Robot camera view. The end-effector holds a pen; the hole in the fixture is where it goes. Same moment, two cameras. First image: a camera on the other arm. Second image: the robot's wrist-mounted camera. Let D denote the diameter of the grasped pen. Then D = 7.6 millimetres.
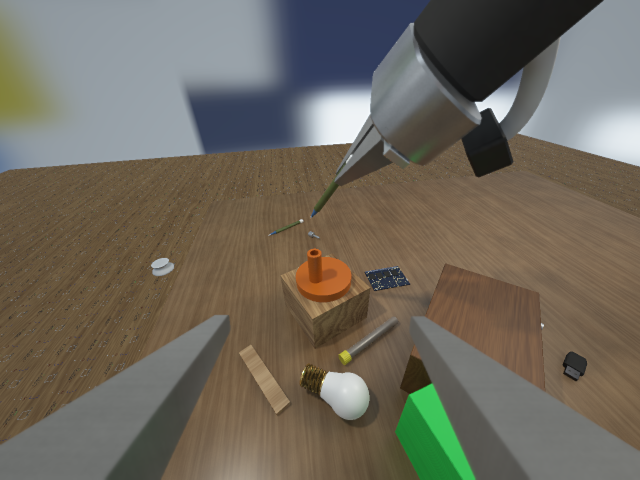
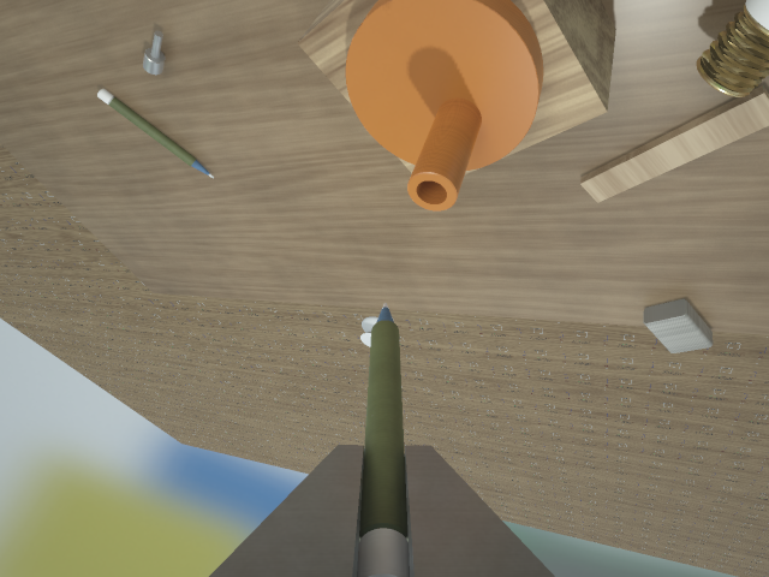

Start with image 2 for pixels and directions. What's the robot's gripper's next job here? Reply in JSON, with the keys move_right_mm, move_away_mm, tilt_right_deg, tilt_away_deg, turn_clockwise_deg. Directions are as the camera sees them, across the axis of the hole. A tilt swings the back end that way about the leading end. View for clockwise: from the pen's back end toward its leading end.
{"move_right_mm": 1.4, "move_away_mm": -2.9, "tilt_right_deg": -9, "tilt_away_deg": 34, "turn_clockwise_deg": 0}
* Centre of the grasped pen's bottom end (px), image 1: (310, 218)
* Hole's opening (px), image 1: (314, 252)
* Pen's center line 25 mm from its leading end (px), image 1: (319, 205)
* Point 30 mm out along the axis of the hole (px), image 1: (313, 232)
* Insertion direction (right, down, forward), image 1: [0.04, 0.82, 0.58]
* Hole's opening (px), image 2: (431, 192)
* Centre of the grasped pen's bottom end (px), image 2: (385, 303)
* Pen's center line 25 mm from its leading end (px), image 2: (385, 345)
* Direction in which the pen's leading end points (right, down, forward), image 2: [0.00, -0.40, 0.91]
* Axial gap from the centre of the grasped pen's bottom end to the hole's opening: 48 mm
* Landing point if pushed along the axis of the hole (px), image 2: (425, 196)
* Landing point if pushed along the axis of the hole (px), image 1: (312, 251)
